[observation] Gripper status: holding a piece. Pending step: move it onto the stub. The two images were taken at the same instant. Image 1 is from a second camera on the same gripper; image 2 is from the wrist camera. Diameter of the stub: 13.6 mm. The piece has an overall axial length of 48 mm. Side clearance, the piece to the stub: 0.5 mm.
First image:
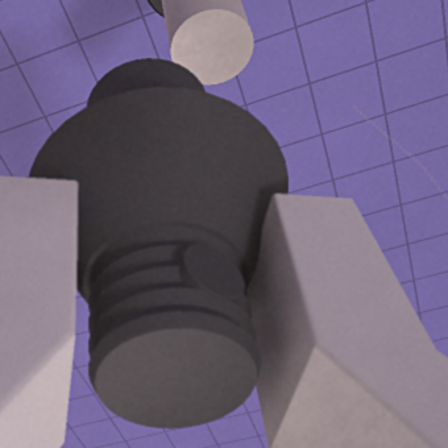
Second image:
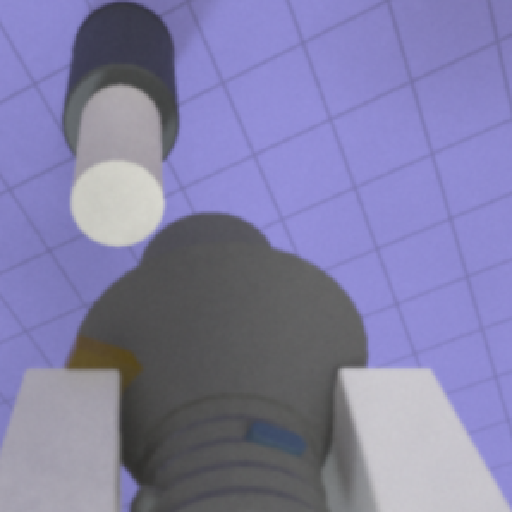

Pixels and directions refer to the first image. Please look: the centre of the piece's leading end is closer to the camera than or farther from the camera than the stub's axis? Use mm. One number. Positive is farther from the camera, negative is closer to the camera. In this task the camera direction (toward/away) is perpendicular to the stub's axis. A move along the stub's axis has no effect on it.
-3

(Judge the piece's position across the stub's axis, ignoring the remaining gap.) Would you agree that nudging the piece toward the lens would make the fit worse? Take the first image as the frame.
Yes

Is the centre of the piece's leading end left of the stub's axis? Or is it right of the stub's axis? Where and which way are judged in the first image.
Left

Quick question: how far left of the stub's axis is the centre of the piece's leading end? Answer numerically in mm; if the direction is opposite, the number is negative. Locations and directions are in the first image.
11
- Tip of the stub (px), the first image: (212, 48)
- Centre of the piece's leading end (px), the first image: (147, 112)
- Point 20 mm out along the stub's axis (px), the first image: (228, 114)
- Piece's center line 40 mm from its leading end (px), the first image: (168, 319)
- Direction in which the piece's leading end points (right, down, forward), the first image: [0.00, -0.67, 0.74]
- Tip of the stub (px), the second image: (117, 204)
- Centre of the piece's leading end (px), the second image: (207, 274)
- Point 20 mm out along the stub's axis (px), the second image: (114, 277)
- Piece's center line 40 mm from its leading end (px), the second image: (233, 504)
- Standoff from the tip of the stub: 20 mm
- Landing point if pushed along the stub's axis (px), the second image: (198, 200)
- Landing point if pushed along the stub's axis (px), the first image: (140, 46)
